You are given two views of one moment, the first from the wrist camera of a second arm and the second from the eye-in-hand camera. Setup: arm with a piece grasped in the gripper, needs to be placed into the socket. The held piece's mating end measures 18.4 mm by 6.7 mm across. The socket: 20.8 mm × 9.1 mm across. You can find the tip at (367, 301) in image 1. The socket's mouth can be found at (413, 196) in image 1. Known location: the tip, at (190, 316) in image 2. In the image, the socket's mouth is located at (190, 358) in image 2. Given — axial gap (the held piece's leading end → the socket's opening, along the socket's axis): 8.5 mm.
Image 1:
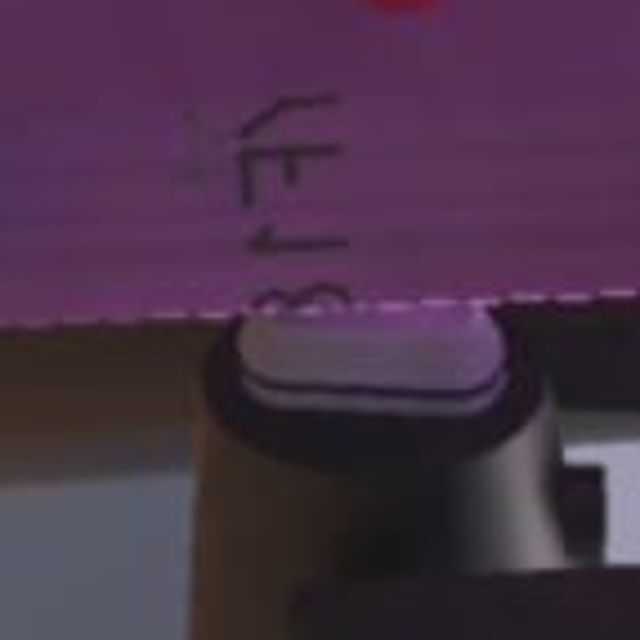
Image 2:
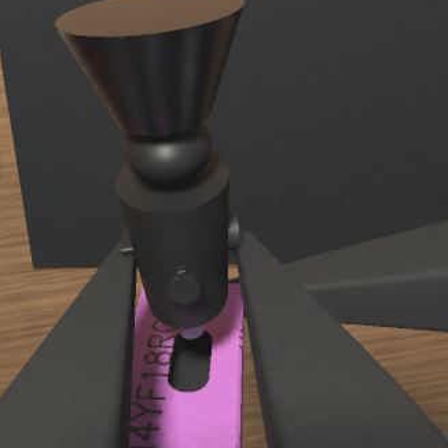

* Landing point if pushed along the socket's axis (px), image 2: (192, 347)
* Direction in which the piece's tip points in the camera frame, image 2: [0.10, 0.93, 0.34]
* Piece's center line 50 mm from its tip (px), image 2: (163, 110)
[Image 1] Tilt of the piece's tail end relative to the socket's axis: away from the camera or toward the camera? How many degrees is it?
Away, 3.8°
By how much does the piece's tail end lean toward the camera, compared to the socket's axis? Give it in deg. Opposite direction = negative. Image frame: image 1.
-3.8
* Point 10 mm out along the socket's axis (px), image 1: (419, 317)
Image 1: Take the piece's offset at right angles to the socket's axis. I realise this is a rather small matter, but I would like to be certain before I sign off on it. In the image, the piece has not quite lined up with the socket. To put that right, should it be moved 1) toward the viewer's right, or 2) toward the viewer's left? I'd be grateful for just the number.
1
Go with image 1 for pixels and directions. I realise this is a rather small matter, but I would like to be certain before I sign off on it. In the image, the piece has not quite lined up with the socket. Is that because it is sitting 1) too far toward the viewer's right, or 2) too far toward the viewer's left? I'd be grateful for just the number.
2
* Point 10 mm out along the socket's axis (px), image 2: (189, 321)
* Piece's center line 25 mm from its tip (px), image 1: (386, 563)
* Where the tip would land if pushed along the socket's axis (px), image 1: (361, 199)
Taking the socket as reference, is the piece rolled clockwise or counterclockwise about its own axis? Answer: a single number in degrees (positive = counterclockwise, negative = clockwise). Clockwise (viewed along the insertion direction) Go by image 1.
+8.2
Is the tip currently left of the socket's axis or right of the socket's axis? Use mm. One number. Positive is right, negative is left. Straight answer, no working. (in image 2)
+0.4
